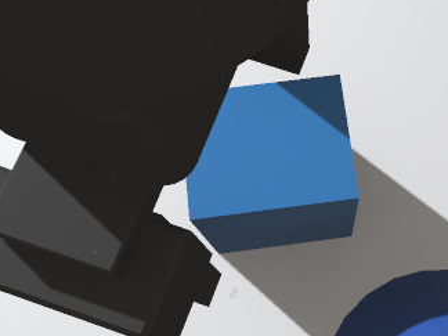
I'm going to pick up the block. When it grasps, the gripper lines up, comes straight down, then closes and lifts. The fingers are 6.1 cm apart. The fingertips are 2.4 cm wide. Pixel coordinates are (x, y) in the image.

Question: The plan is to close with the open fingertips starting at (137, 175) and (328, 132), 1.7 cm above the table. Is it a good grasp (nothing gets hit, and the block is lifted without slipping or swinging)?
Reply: No.
